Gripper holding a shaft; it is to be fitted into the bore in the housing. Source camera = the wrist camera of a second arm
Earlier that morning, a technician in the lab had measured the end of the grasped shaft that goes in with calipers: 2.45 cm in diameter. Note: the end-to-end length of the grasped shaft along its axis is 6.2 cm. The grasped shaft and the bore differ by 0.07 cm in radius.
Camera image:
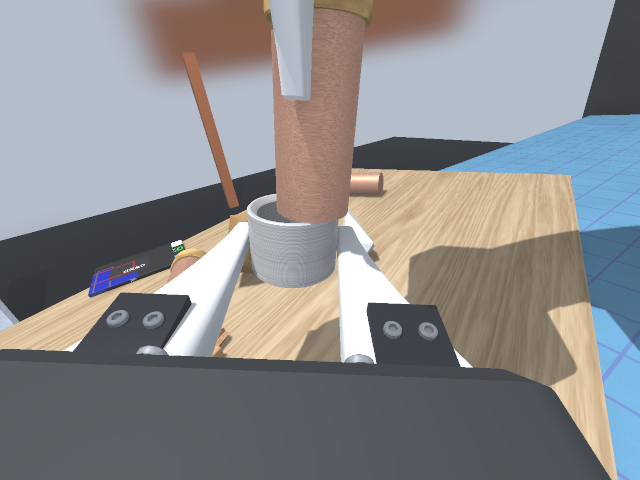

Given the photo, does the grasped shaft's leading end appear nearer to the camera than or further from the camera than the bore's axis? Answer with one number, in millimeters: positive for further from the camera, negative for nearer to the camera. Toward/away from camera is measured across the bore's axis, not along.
-3

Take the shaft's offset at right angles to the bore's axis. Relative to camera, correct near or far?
Far

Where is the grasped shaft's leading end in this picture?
(312, 208)

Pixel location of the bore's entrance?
(293, 206)

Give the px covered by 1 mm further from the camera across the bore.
1.0

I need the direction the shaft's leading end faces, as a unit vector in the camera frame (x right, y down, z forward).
[-0.04, 0.89, 0.46]

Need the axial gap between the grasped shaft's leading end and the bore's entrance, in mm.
0 mm

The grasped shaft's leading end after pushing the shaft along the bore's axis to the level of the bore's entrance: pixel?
(312, 209)

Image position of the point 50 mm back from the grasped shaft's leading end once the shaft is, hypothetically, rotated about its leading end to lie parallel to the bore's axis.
(317, 30)
